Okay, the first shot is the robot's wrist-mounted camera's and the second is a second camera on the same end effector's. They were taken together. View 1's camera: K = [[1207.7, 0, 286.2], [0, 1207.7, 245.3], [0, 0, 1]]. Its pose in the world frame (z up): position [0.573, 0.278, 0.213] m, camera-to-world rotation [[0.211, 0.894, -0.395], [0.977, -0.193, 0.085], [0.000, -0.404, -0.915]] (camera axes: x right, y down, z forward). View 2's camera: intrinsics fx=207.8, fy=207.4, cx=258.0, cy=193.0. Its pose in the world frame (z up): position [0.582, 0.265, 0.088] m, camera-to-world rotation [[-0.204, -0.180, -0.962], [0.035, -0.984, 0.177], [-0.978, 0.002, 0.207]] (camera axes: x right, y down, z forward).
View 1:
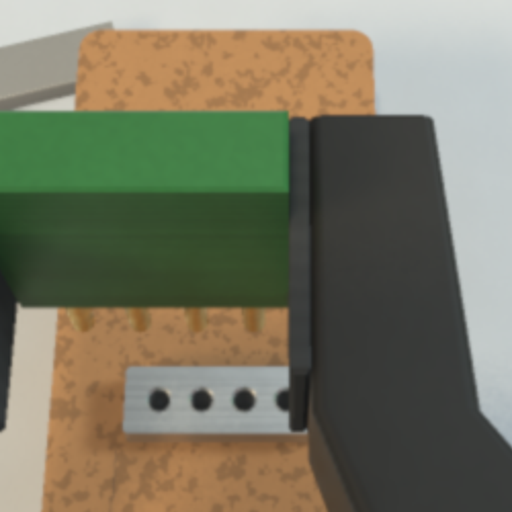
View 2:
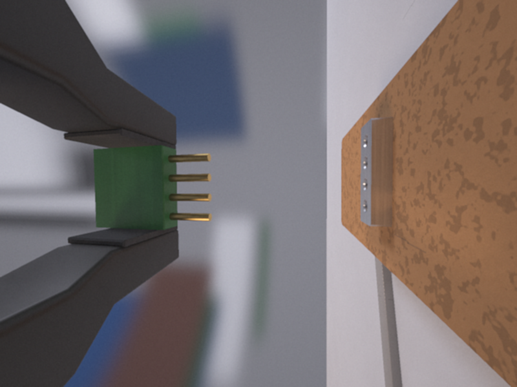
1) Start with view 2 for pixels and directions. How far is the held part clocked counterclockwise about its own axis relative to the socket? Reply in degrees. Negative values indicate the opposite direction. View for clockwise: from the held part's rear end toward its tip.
0.0
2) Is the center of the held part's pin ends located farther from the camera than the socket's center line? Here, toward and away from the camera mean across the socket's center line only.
no
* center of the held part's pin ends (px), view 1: [169, 321]
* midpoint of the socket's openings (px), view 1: [222, 399]
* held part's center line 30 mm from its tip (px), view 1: [129, 166]
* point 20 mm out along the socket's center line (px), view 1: [213, 344]
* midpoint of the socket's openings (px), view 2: [365, 173]
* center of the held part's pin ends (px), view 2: [209, 187]
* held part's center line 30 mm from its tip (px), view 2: [111, 188]
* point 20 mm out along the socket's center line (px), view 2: [280, 175]
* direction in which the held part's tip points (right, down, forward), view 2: [0.98, 0.00, -0.21]
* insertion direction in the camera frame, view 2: [0.98, 0.00, -0.21]
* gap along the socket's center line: 37 mm
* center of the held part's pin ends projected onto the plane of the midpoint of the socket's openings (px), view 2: [370, 186]
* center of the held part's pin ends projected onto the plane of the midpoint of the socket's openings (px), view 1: [197, 432]
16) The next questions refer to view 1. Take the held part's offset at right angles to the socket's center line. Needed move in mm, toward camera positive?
-3 mm
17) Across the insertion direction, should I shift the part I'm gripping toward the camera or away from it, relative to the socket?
I should shift it away from the camera.
